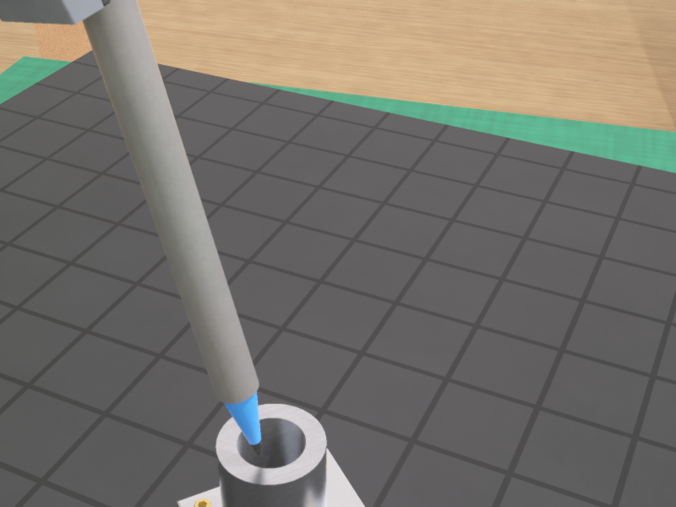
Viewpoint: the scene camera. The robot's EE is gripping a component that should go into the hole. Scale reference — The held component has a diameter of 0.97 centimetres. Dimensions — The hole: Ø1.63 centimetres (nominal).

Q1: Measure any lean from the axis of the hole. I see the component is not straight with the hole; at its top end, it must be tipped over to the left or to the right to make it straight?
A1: It must be tipped to the right.
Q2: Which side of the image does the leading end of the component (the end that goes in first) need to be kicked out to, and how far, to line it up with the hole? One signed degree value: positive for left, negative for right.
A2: 11°
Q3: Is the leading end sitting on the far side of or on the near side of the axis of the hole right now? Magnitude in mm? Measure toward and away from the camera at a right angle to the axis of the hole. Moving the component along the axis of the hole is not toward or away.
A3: near side, 6.1 mm
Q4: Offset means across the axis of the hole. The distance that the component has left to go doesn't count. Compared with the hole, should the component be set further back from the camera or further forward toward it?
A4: Further back
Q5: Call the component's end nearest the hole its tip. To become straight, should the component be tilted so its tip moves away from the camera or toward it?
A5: It should be tilted so its tip moves away from the camera.
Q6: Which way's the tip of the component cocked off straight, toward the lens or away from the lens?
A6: Toward
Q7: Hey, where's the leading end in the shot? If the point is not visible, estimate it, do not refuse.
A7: (260, 456)
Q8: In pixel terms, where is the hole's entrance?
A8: (271, 442)
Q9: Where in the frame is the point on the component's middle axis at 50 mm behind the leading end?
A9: (201, 282)
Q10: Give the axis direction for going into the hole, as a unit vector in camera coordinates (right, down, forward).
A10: [0.00, 0.82, 0.57]
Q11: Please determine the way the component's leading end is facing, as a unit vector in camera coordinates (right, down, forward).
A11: [0.19, 0.81, 0.56]
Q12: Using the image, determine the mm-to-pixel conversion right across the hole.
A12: 4.3
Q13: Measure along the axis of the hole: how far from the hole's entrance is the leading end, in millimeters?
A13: 2.1 mm
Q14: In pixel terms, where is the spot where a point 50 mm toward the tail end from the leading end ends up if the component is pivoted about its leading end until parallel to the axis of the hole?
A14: (249, 280)
